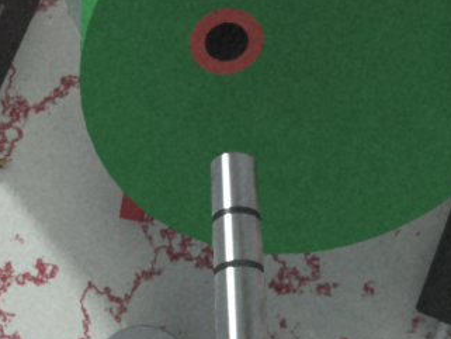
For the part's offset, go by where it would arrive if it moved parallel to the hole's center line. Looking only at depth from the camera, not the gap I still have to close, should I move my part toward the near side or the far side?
Toward the near side.
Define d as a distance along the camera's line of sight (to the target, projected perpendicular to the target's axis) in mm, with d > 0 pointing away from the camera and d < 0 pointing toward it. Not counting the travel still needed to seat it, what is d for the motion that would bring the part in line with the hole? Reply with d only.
-1.6
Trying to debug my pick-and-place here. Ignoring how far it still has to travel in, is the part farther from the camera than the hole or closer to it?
Farther
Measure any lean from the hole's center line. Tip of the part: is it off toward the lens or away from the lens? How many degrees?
Toward the lens, 19°
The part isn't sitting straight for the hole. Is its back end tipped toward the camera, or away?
Away
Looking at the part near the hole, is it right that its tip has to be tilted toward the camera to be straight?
No
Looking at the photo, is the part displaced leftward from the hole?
Yes
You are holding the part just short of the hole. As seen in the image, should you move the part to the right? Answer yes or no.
Yes
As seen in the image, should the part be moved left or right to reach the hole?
Right
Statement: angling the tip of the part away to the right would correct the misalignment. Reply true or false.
false
